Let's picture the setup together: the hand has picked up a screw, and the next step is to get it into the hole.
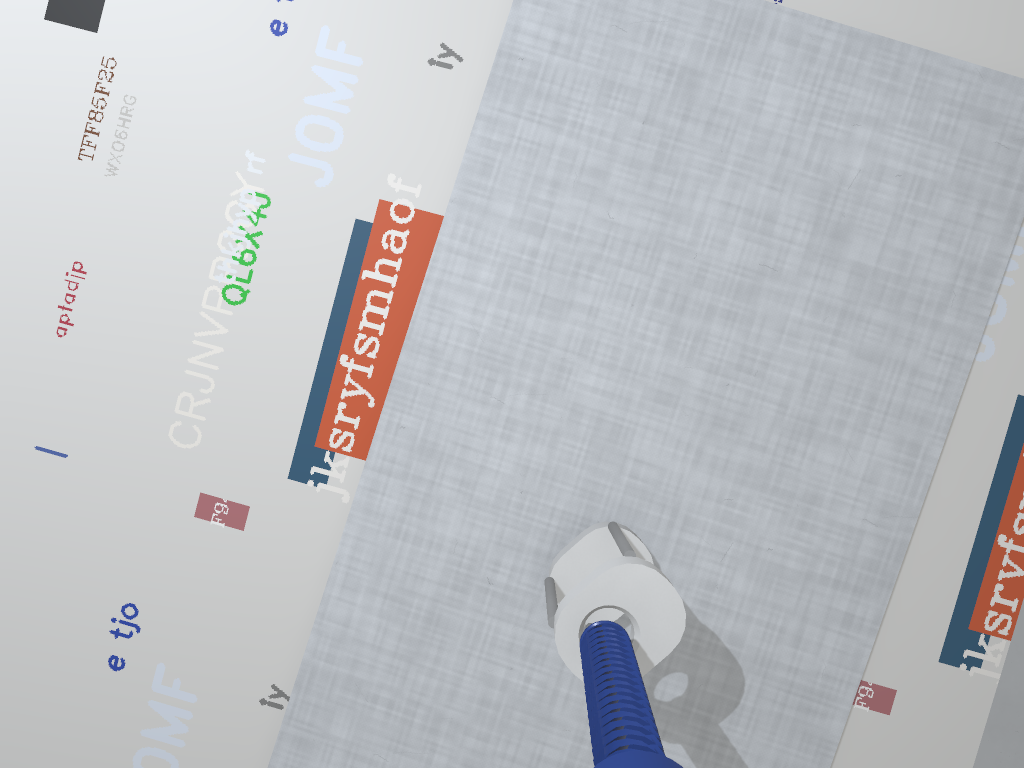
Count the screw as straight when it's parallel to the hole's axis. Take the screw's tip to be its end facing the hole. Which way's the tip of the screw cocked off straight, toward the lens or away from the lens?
Toward

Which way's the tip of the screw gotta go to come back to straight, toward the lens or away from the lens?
Away

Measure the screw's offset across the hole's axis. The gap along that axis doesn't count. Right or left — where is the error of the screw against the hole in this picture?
Left

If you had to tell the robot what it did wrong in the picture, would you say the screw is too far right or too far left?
I'd say it's too far left.

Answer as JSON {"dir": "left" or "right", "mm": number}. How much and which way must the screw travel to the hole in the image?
{"dir": "right", "mm": 2.5}

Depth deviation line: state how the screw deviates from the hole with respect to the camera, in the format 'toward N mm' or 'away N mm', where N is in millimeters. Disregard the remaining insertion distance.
toward 1.4 mm

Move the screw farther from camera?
Yes

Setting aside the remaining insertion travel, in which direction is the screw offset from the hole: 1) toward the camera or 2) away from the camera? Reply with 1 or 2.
1

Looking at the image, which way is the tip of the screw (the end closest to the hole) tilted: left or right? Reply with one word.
right

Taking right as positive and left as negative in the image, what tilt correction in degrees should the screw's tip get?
-3°

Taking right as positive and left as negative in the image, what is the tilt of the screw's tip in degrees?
3°
